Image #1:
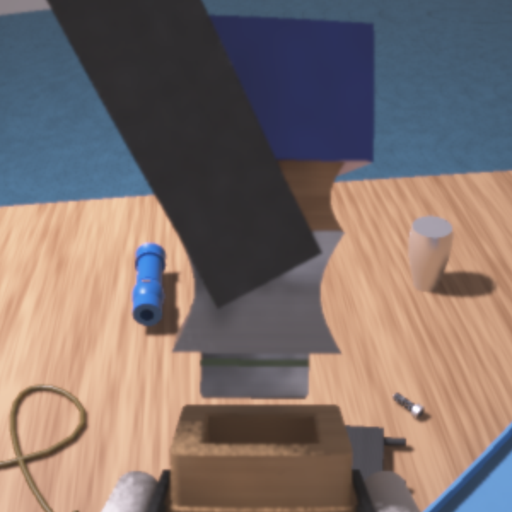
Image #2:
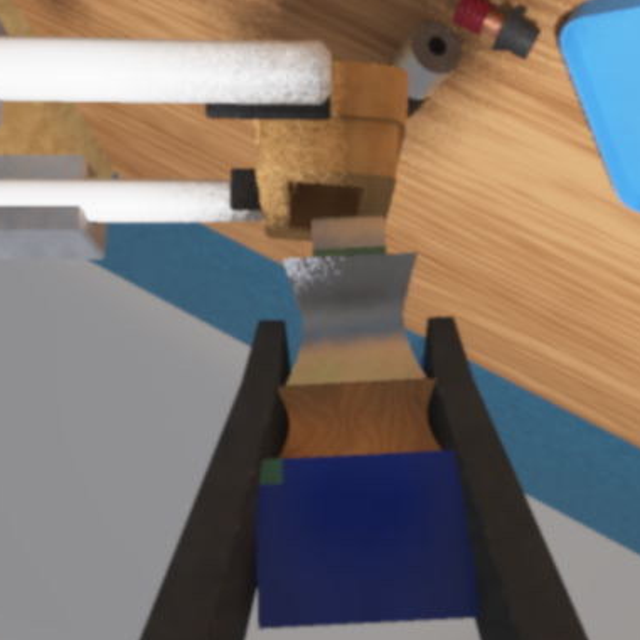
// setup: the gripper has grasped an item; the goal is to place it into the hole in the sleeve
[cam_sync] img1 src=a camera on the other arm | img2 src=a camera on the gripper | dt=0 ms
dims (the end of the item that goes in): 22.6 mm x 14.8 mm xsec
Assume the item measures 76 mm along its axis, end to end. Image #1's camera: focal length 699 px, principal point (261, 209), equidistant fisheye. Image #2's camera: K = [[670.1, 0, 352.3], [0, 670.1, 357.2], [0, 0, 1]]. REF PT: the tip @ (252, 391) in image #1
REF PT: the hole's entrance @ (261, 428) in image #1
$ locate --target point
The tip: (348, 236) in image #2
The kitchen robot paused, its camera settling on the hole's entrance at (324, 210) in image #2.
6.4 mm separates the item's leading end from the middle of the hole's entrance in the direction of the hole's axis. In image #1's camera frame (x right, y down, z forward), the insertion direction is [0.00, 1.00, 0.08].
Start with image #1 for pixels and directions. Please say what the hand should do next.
Tilt the item's tail end 6 degrees nearer to the camera, pivoting on its tip. Turn it 4 degrees clockwise, as seen from its tail end. Move the item 1.9 mm to the right and 5.7 mm nearer to the camera. Then guide it straight in.
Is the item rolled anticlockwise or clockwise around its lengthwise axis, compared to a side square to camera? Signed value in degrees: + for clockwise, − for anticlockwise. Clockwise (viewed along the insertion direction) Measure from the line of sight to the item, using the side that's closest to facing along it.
-4
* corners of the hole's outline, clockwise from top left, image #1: (208, 414), (314, 414), (319, 442), (202, 442)
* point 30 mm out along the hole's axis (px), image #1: (261, 291)
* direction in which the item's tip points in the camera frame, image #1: [-0.02, 1.00, -0.03]
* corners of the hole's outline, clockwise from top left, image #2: (287, 182), (364, 189), (356, 235), (290, 229)
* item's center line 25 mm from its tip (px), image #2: (354, 347)
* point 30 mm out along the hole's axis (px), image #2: (314, 340)
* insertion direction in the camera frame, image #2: [0.06, -0.97, 0.23]
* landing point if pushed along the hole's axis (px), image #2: (350, 209)
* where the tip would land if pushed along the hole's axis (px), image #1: (252, 418)
